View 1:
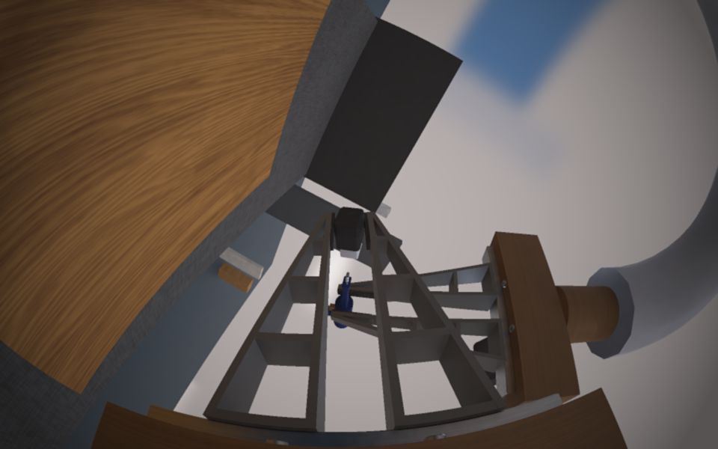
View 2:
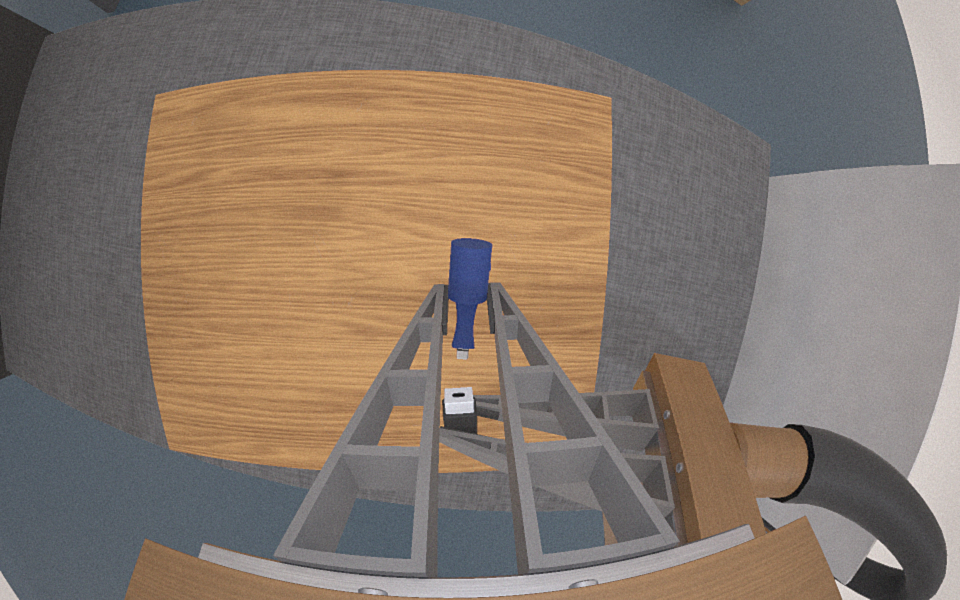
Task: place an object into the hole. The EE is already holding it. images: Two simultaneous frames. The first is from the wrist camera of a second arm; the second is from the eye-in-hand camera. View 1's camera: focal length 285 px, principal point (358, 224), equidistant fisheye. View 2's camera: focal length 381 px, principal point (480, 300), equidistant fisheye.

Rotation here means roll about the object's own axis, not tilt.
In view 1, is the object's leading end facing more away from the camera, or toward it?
Toward
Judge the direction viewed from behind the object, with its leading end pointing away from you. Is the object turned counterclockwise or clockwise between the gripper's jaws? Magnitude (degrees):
0°
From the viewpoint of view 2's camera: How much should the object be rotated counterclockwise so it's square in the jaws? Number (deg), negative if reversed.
0
